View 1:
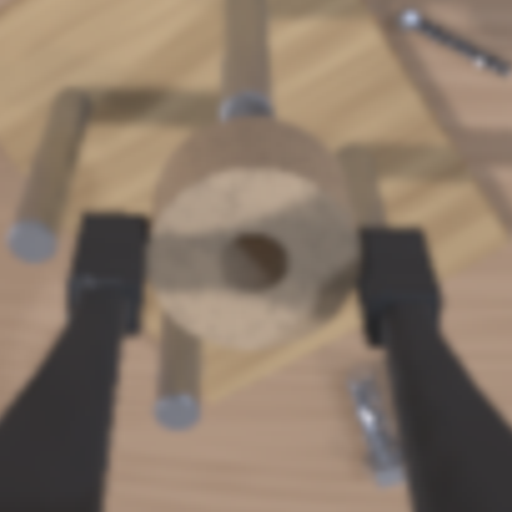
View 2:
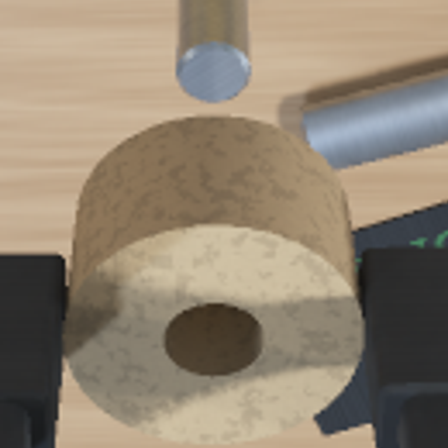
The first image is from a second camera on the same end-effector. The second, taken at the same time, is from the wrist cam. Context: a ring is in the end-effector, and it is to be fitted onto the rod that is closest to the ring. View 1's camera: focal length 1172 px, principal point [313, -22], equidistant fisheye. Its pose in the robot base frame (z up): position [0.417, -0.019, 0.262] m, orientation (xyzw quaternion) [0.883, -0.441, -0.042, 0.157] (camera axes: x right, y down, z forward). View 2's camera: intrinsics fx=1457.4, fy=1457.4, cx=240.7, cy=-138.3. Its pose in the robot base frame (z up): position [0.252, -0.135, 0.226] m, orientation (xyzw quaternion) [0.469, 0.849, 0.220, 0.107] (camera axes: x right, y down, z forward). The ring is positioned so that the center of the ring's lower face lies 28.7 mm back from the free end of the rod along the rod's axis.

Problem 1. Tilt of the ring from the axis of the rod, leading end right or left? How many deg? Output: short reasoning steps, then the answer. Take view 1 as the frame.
Leading end at [251, 204]
10 mm back along its center line: [253, 237]
If it were straight, that would be at [253, 237]
The difference has a component of 0.0 px left
At about 6.74 px/mm, that's 0.0 / 6.74 = 0.0 mm
Its rear end leans asin(0.0 / 10) = 0° that way
Answer: 0°

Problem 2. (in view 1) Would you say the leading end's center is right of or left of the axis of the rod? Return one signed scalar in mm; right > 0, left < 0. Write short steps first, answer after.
Leading end at [251, 204], rod at [248, 118]
Gap along the axis ≈ 28.7 mm
Pushed straight on, it lands at [249, 125]
Its miss has a component of 1.0 px right
Scale that way ≈ 5.61 px/mm
Offset = 1.0 / 5.61 = 0.2 mm
Answer: 0.2
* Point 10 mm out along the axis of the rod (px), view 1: [248, 144]
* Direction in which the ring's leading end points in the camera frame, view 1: [-0.06, -0.31, 0.95]
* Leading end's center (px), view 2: [212, 222]
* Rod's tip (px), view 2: [213, 76]
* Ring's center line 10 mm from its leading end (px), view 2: [213, 288]
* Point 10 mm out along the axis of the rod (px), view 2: [214, 124]
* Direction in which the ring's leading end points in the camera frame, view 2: [-0.02, -0.47, 0.88]
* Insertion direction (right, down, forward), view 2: [-0.02, -0.47, 0.88]
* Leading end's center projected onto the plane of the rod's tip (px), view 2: [211, 68]
